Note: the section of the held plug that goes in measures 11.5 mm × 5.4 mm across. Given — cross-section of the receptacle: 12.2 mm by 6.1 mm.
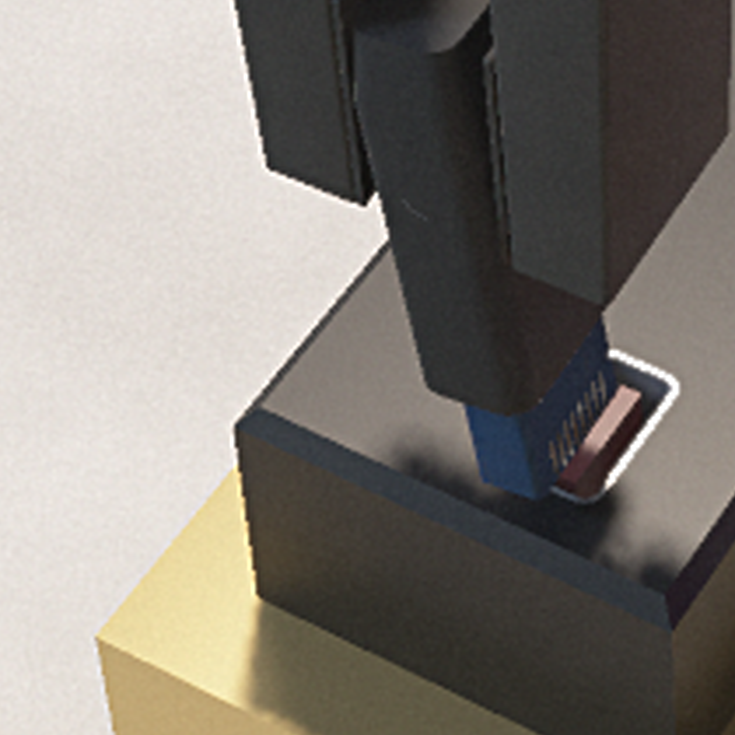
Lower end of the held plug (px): (550, 435)
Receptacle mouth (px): (598, 426)
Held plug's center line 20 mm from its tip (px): (506, 239)
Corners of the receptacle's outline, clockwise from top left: (606, 352), (677, 384), (590, 503), (518, 470)
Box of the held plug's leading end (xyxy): [477, 368, 622, 504]
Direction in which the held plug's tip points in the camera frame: [0.09, 0.80, 0.60]
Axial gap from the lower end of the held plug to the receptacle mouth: 4 mm
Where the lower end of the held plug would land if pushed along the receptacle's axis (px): (552, 469)
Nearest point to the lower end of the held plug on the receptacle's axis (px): (597, 392)
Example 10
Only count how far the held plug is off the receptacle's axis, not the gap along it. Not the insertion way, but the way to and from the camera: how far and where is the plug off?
3 mm too close to the camera
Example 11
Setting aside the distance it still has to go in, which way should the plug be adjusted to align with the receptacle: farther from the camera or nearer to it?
Farther
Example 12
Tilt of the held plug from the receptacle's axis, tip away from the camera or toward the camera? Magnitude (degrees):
5 degrees toward
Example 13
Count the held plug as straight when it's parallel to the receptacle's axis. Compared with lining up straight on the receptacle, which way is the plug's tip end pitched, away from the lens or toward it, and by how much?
Toward the lens, 5°
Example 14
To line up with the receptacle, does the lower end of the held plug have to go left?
No
